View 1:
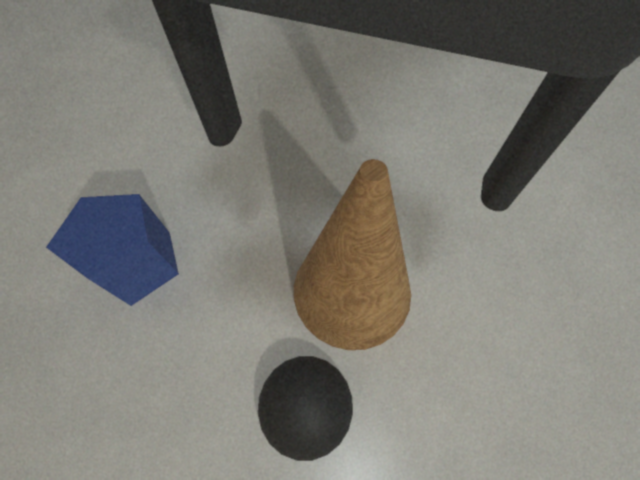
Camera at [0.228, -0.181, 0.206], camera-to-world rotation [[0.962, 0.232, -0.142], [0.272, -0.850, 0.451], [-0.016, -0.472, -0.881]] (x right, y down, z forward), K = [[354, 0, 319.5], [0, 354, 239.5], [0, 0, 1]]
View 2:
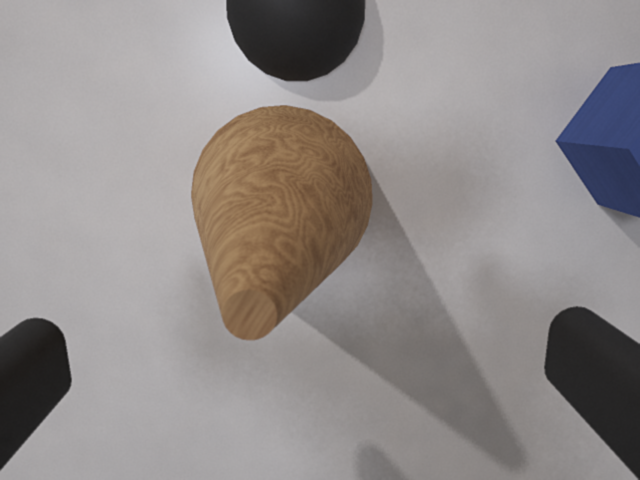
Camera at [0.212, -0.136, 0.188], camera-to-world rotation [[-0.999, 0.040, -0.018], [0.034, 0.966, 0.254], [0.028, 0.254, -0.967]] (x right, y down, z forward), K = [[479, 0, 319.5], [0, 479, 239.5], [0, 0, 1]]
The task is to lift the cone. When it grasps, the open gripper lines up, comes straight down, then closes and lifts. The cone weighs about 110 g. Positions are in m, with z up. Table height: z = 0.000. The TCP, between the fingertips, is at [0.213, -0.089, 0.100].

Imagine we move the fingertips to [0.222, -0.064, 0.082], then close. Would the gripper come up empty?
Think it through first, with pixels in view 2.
Open fingertips: [86, 416] and [471, 406]
Their height above the table: 0.082 m
Way in: clear.
Between the pads: nothing. They close 0.018 m to the side of it.
Answer: Yes.
